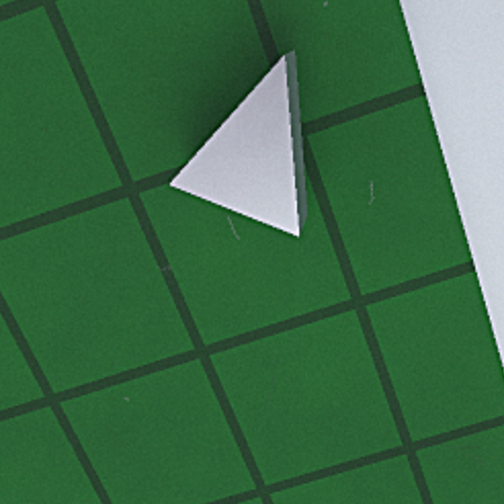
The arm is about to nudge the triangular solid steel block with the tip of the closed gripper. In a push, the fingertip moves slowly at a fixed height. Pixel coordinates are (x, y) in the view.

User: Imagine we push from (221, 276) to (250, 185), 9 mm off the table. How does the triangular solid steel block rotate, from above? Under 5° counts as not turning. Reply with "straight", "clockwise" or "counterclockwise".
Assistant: straight

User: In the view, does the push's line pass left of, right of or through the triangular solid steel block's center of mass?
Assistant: Through it
